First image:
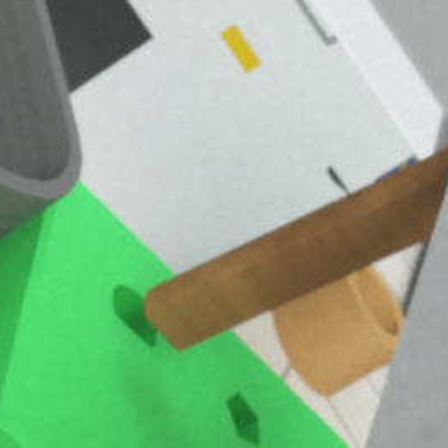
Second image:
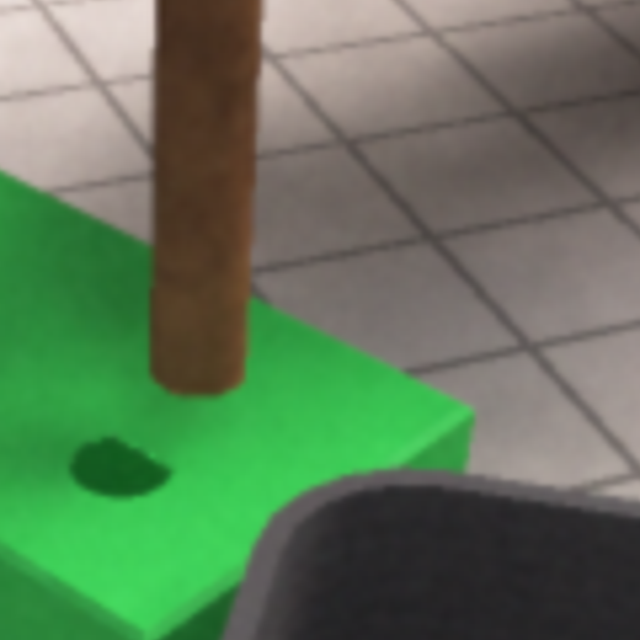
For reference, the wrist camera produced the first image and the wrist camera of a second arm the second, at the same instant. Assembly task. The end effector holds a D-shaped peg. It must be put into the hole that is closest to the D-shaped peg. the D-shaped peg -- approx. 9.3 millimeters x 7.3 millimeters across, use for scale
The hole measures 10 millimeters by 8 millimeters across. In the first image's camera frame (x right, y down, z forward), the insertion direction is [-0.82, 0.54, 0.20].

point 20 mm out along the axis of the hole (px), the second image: (118, 285)
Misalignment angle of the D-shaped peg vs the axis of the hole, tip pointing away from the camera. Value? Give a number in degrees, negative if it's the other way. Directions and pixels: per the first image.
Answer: 2
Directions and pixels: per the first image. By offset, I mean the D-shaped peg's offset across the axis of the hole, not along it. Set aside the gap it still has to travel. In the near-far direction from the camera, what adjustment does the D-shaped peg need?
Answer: Move it farther from the camera.
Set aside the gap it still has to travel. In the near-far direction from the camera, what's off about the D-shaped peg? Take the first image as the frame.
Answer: It's too near the camera.
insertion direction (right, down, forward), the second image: [-0.04, 0.68, 0.73]
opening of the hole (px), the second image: (121, 465)
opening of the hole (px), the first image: (135, 316)
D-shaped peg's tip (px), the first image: (161, 321)
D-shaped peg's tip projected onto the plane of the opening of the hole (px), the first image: (118, 347)
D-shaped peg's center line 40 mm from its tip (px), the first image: (422, 200)
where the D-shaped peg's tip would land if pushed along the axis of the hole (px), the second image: (196, 440)
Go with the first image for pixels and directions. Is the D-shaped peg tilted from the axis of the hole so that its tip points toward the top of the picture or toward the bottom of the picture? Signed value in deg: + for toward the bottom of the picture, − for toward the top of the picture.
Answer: -6
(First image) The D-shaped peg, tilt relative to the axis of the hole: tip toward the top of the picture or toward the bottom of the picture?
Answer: up
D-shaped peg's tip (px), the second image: (197, 378)
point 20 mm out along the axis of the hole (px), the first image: (248, 246)
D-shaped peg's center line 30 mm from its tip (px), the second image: (207, 65)
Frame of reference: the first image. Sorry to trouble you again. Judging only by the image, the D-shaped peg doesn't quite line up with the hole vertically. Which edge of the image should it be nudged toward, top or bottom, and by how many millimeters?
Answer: Top, 2.4 mm
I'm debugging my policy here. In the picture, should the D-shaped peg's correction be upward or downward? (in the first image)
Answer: Upward
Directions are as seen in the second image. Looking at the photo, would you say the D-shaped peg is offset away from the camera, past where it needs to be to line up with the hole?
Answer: Yes
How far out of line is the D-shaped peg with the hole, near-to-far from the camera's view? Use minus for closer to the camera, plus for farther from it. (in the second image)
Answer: +4.3 mm
